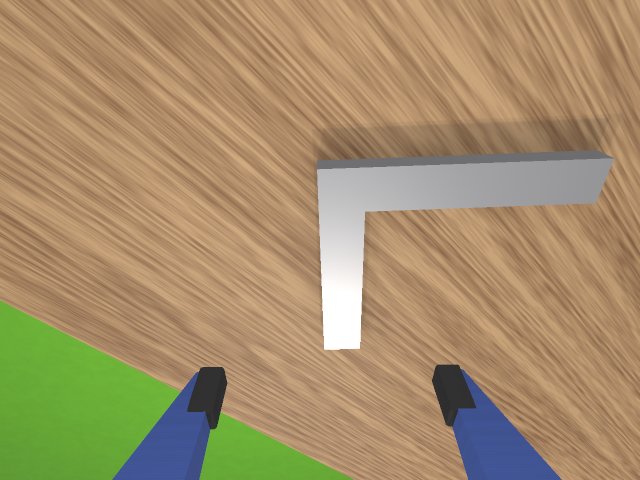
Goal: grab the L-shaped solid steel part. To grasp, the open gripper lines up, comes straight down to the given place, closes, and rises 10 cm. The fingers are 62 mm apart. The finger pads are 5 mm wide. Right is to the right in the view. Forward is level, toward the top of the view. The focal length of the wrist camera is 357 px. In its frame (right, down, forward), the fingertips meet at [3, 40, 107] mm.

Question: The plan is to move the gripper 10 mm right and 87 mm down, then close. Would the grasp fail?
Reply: No.

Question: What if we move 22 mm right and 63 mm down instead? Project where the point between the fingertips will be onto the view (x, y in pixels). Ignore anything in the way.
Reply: [372, 254]

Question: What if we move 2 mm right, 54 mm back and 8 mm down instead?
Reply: [332, 446]

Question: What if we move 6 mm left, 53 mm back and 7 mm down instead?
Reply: [313, 445]

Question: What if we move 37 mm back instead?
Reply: [328, 442]

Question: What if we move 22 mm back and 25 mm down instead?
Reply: [326, 356]
